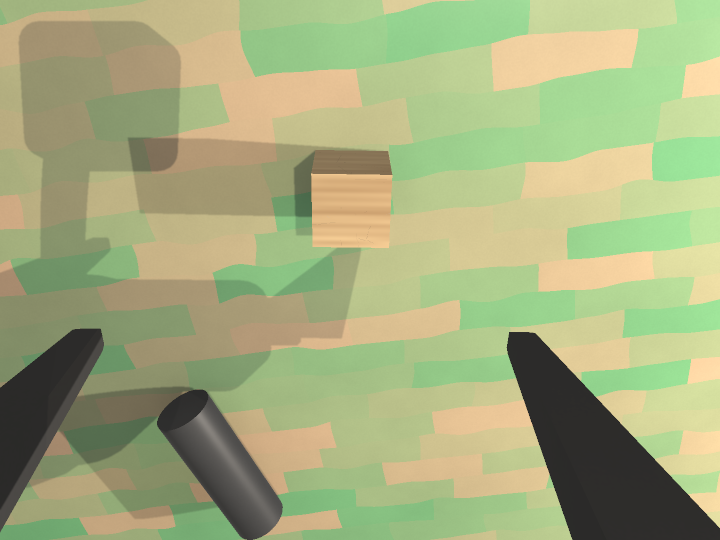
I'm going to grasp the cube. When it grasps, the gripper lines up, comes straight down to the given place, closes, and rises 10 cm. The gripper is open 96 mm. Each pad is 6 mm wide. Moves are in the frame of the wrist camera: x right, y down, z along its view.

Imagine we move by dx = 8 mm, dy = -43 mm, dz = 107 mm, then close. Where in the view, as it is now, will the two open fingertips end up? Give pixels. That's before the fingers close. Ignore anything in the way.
(231, 203) and (463, 206)

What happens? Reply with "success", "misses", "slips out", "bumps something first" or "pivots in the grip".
success
